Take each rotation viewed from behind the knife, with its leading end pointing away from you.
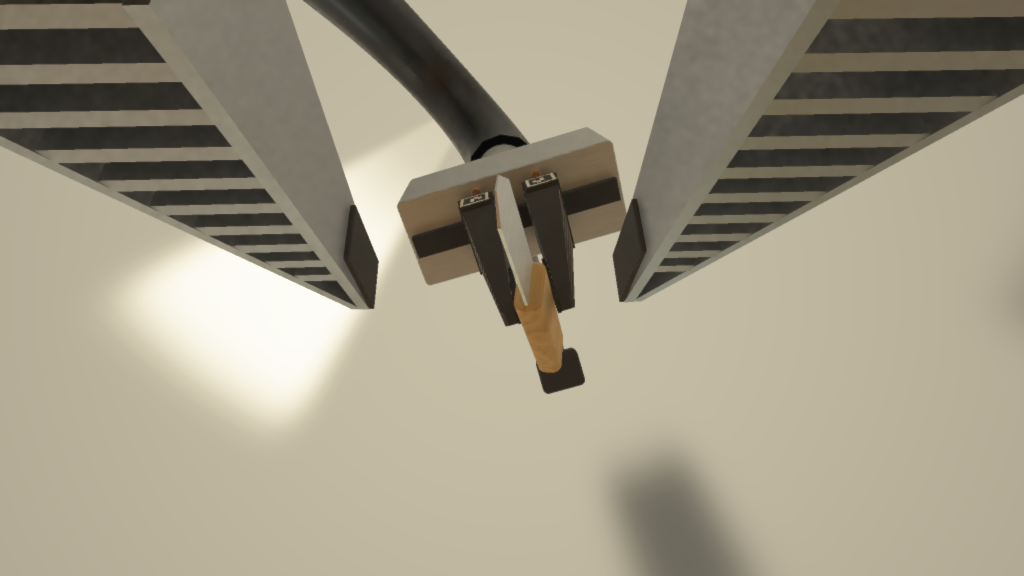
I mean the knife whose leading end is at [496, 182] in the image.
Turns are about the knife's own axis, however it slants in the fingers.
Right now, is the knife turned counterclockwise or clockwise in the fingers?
Counterclockwise
